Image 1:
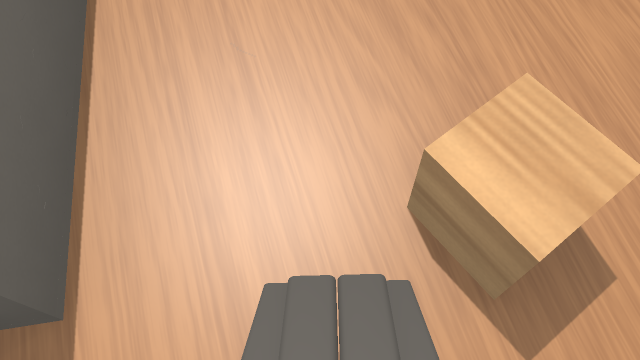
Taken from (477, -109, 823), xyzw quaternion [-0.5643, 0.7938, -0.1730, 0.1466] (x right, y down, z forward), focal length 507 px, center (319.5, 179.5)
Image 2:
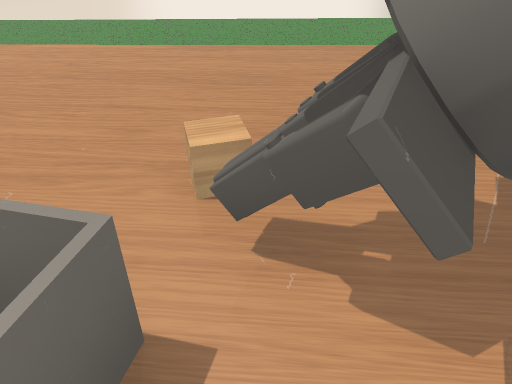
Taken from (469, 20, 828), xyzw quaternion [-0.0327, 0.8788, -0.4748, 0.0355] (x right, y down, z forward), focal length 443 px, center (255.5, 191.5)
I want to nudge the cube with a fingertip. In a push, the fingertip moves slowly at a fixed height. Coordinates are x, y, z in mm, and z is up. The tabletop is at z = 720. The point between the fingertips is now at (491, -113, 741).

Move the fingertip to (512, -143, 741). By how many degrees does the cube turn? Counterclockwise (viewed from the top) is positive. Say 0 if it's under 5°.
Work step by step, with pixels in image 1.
The push goes from (337, 322) to (455, 158).
In image 1, it goes mostly up.
The center of mass is at (509, 190). Projected to the push's height, it's at (524, 170).
The push's line passes left of the center of mass.
Pushing up, left of the center of mass, turns it clockwise.
Answer: -30

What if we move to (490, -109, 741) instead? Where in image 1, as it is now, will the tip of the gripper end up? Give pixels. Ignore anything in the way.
(311, 338)

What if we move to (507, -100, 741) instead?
(234, 259)

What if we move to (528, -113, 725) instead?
(281, 172)
